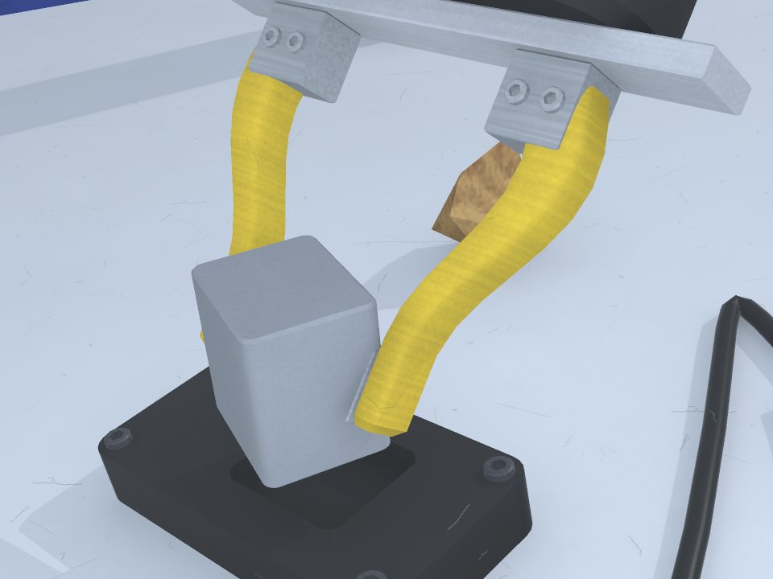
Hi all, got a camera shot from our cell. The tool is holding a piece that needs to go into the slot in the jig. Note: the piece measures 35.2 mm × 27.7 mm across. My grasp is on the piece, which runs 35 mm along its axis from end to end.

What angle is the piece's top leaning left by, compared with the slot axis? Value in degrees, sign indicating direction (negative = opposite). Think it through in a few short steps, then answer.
Bottom at (300,425)
30 mm back along its center line: (282,304)
If it were straight, that would be at (267,306)
The difference has a component of 15.2 px right
At about 5.03 px/mm, that's 15.2 / 5.03 = 3.0 mm
Its top leans asin(3.0 / 30) = 6° that way, so its bottom points left
Final answer: -6
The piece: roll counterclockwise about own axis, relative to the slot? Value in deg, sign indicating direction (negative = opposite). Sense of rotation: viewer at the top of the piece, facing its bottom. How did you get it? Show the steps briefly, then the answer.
Across its bottom, its midline runs from (242,444) to (356,405)
Matched to the slot, that would run from (253,455) to (344,396)
So it's rolled about 21° clockwise
Final answer: -21
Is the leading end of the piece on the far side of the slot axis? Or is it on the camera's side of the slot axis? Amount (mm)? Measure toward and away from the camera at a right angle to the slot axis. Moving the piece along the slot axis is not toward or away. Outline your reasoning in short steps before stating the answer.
Bottom at (300,425), slot at (321,465)
Gap along the axis ≈ 15.0 mm
Pushed straight in, it lands at (315,478)
Its miss has a component of 11.4 px towards the camera
Scale that way ≈ 2.8 px/mm
Offset = 11.4 / 2.8 = 4.1 mm
Final answer: 4.1 mm to the camera's side
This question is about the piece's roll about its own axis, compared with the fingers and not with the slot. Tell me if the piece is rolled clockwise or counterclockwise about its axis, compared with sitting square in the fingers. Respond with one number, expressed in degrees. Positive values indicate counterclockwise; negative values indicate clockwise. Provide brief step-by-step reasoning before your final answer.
Across its bottom, its midline runs from (242,444) to (356,405)
Square in the fingers, that would run from (254,455) to (344,396)
So it's rolled about 21° clockwise
Final answer: -21
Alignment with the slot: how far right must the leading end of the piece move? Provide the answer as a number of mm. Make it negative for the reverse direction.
+2.0
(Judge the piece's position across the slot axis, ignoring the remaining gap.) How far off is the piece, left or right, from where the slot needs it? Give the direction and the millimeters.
2.0 mm left
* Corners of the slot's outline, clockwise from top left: (222,473), (312,406), (423,456), (331,534)
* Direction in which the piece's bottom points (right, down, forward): [0.08, 0.86, 0.50]
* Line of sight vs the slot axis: 52°
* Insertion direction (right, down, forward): [0.18, 0.85, 0.50]
